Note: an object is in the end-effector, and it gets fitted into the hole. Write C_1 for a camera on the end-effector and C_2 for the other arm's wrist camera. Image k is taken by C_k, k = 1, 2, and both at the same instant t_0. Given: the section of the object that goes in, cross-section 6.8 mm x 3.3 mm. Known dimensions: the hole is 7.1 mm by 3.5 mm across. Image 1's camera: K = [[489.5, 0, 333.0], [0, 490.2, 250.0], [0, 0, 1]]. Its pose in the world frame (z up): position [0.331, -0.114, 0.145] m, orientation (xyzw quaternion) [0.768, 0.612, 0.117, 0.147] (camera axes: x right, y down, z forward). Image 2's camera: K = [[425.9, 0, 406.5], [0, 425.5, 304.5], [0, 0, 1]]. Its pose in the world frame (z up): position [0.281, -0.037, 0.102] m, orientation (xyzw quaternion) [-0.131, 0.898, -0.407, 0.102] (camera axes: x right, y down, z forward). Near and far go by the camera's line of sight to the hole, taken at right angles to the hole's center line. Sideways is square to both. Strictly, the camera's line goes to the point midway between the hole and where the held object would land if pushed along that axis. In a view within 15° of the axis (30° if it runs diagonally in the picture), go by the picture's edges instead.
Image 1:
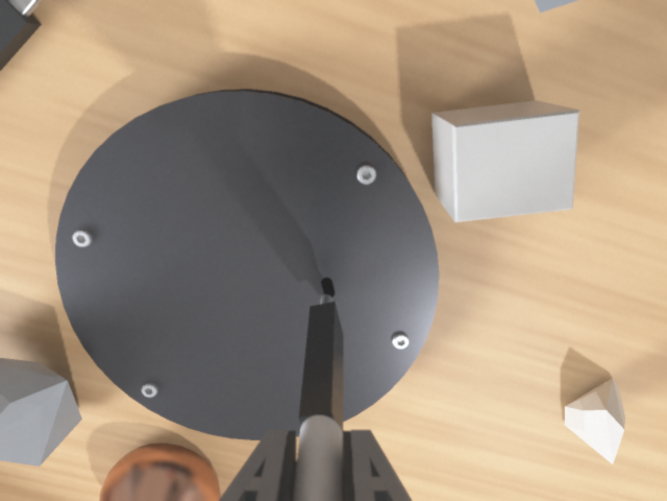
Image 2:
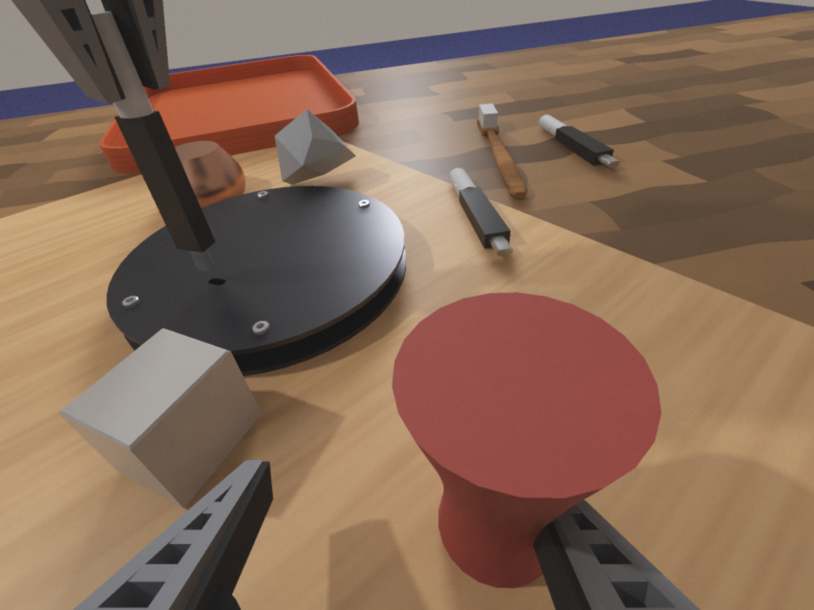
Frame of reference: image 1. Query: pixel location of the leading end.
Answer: (327, 304)
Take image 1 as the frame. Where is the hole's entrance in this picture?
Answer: (328, 287)
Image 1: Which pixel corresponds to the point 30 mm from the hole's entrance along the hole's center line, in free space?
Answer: (326, 341)
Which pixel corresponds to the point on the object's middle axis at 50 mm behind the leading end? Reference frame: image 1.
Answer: (321, 422)
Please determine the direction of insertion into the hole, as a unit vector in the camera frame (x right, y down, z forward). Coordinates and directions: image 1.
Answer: [0.00, -0.37, 0.93]
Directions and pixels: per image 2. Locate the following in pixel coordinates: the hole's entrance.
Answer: (216, 281)
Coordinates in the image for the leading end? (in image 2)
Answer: (206, 268)
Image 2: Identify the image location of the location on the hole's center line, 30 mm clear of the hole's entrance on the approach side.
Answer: (183, 207)
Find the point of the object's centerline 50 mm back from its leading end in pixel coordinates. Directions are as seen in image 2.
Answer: (142, 126)
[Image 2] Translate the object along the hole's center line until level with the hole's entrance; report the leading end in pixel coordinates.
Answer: (212, 279)
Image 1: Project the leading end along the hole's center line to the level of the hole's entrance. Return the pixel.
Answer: (327, 296)
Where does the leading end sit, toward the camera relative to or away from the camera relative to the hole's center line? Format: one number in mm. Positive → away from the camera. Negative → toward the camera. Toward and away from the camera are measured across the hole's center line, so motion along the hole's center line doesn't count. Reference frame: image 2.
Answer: 2.6
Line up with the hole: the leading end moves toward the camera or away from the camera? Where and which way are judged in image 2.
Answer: toward
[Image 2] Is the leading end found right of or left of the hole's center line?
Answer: left
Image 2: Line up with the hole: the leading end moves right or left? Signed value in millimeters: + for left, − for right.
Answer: -1.2
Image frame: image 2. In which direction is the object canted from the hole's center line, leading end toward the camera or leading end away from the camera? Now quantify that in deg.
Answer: toward, 0.4 degrees
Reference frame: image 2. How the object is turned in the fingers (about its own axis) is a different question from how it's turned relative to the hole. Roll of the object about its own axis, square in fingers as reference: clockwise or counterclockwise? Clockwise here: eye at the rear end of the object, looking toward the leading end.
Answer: counterclockwise
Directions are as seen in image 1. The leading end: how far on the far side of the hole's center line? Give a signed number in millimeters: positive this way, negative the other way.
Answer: 2.9
